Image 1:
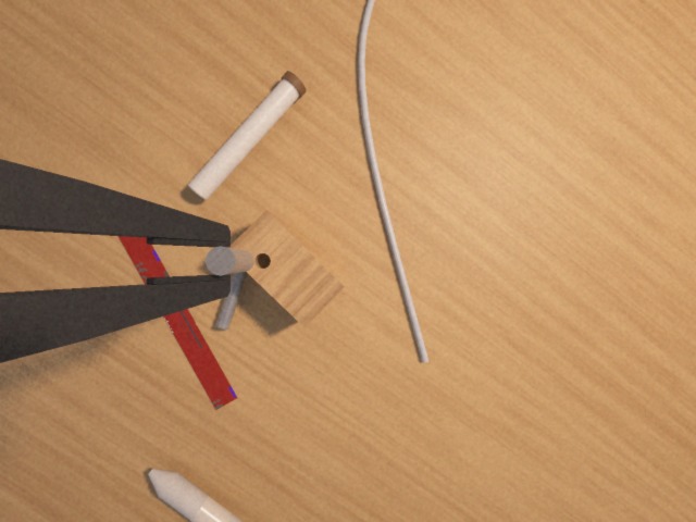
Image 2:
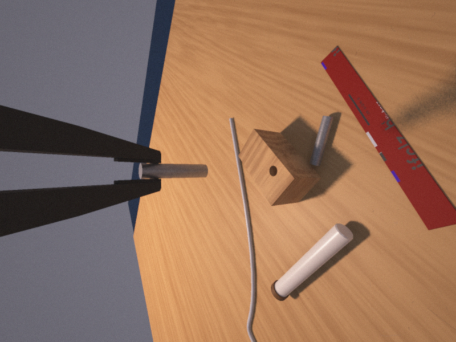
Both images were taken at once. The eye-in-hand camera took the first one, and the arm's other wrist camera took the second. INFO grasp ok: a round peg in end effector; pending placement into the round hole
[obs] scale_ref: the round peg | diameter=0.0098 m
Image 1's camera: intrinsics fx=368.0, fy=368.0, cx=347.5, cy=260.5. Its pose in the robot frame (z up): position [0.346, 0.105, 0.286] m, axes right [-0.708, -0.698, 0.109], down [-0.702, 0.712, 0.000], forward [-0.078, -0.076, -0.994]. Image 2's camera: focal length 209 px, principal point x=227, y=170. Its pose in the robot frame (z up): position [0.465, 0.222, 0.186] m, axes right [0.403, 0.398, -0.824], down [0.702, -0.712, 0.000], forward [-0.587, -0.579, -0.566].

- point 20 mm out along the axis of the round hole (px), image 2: x=257, y=170
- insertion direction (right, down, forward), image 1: [-0.11, 0.00, 0.99]
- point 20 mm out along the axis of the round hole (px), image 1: x=258, y=261
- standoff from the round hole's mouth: 72.3 mm
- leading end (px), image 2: x=204, y=170
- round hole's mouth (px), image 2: x=273, y=170
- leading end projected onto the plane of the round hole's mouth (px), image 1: x=262, y=261

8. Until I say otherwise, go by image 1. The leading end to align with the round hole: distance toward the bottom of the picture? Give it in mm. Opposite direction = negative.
0.0
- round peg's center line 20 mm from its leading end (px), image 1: x=234, y=261
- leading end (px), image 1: x=243, y=261
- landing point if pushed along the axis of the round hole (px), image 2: x=273, y=170
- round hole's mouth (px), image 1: x=262, y=261
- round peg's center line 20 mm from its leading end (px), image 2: x=179, y=170
